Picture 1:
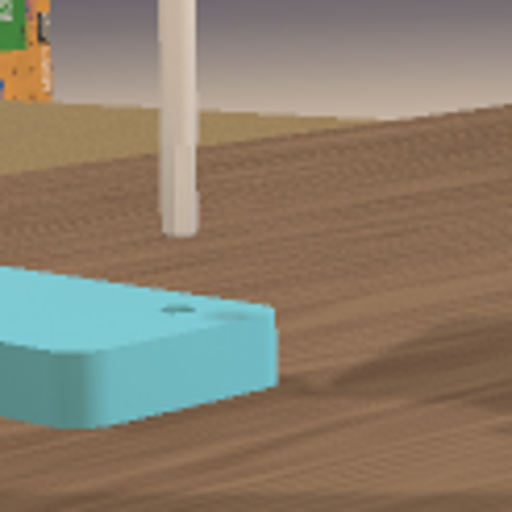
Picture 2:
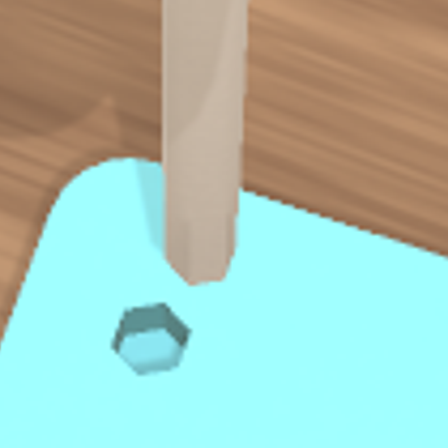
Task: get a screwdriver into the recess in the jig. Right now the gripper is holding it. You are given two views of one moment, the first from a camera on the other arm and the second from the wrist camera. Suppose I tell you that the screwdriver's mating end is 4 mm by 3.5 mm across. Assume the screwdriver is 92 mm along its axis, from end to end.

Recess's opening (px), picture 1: [176, 309]
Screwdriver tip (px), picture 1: [179, 234]
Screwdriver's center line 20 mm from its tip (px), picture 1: [177, 52]
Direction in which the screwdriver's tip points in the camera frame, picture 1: [0.03, 0.98, 0.19]
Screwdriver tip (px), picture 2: [200, 255]
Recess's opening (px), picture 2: [150, 339]
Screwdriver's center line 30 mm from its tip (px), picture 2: [204, 32]
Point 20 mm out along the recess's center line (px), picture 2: [150, 219]
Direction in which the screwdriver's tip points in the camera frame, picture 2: [-0.01, 0.25, 0.97]
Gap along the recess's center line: 9.0 mm
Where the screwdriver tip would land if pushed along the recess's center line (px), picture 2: [198, 307]
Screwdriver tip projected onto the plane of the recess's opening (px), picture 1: [181, 315]

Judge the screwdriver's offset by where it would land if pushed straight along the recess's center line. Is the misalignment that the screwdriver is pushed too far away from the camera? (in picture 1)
No

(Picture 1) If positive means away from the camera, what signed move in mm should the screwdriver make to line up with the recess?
+3.3 mm

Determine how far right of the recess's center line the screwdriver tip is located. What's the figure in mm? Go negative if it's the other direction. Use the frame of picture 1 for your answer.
0.5

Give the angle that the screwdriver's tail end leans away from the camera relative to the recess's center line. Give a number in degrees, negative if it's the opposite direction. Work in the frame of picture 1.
0.0
